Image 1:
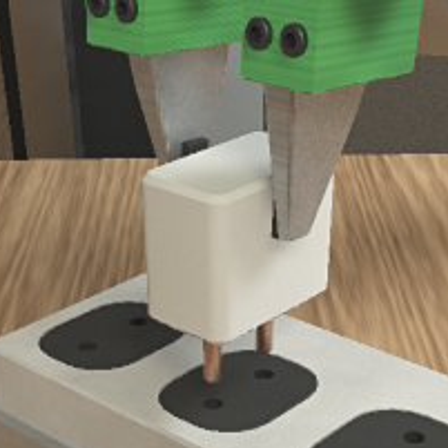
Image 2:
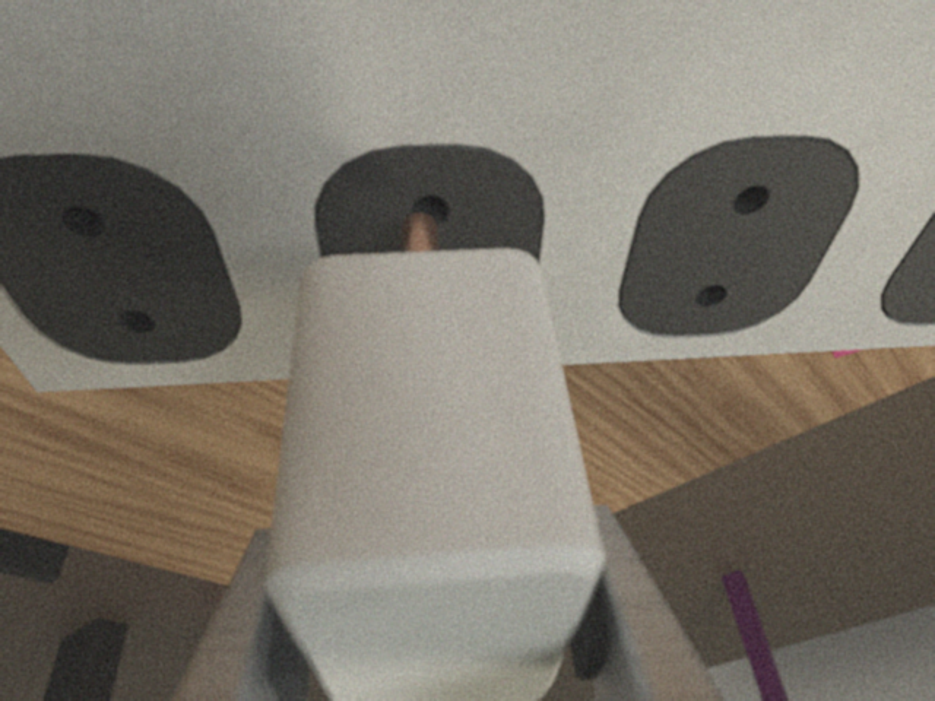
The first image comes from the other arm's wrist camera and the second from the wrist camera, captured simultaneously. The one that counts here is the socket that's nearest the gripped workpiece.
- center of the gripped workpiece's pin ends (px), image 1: x=239, y=364
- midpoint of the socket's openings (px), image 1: x=238, y=388
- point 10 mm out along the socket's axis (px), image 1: x=238, y=352
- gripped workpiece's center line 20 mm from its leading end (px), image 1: x=239, y=288
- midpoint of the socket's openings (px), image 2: x=432, y=263
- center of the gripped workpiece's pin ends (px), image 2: x=421, y=278
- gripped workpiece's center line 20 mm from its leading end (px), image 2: x=428, y=396
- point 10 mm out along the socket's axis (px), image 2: x=435, y=313
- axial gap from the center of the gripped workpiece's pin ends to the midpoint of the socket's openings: 5.2 mm
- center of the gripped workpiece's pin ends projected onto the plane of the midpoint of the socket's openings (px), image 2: x=420, y=253
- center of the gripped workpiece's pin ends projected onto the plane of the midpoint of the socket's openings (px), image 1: x=239, y=383
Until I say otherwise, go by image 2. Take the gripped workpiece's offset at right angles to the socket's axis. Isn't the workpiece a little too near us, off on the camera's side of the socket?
Yes
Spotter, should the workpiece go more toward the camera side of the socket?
No
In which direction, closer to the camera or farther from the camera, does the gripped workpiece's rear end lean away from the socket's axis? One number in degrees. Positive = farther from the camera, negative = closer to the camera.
0
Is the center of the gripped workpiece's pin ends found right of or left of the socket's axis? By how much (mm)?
1.6 mm left
